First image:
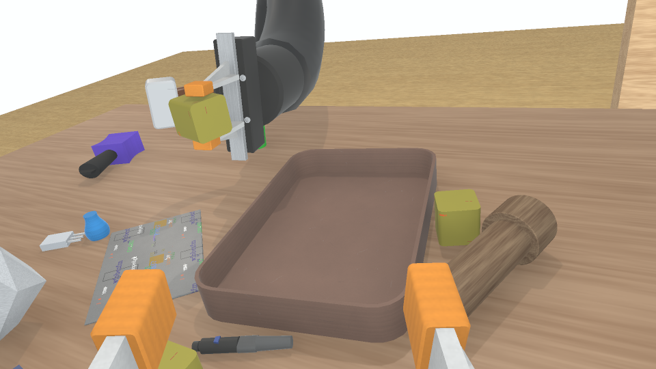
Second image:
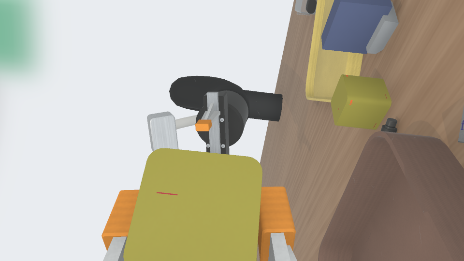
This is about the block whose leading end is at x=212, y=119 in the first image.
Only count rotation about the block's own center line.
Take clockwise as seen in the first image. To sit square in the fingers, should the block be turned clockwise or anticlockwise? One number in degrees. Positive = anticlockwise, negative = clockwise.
-7.6

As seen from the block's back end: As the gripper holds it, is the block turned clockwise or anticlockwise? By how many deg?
clockwise, 7.6°

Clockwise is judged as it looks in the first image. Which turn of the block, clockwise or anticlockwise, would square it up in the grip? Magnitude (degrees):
clockwise, 7.6°

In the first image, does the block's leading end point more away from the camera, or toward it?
toward
